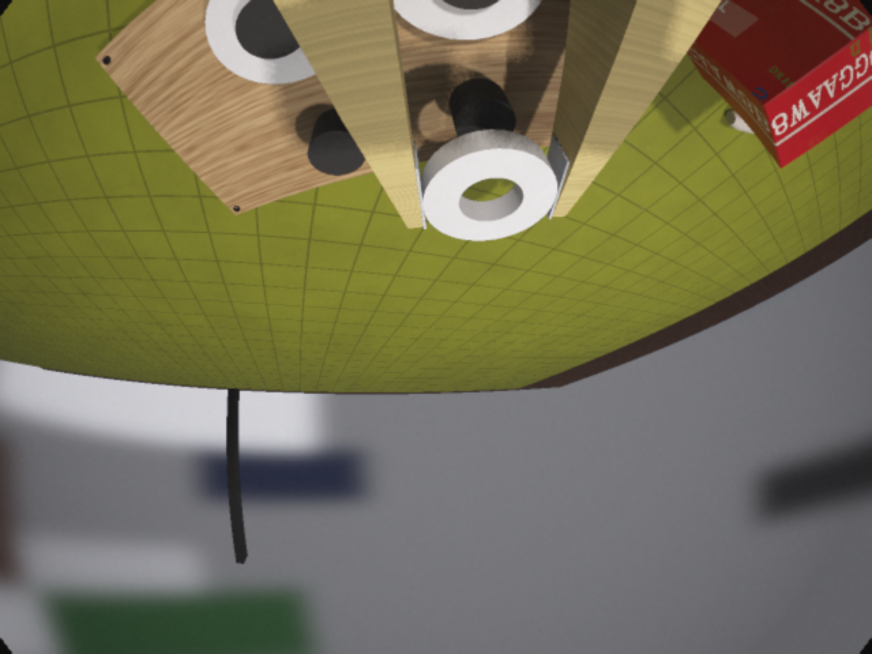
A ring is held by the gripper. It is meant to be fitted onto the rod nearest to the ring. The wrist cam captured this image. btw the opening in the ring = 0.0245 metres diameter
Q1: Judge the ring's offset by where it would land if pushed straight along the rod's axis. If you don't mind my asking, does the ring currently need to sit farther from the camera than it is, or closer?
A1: closer
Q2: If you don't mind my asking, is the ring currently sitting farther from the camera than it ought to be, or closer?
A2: farther
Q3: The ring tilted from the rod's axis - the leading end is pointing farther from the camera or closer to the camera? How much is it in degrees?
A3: 0 degrees
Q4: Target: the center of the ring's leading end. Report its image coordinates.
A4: (486, 180)
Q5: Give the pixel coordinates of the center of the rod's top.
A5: (485, 124)
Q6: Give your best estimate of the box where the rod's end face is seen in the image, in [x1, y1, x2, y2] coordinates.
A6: [454, 98, 515, 147]
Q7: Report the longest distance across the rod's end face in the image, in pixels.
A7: 62
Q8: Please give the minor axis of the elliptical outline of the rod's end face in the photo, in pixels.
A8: 48
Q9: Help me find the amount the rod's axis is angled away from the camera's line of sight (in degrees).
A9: 37
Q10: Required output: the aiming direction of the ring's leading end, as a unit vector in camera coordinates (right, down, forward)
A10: [-0.10, -0.93, 0.35]
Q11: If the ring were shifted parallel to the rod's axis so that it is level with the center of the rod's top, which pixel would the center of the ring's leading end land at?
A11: (479, 155)
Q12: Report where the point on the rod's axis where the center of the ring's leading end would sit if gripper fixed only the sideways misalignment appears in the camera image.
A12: (494, 148)
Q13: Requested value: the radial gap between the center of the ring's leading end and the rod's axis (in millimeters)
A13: 16
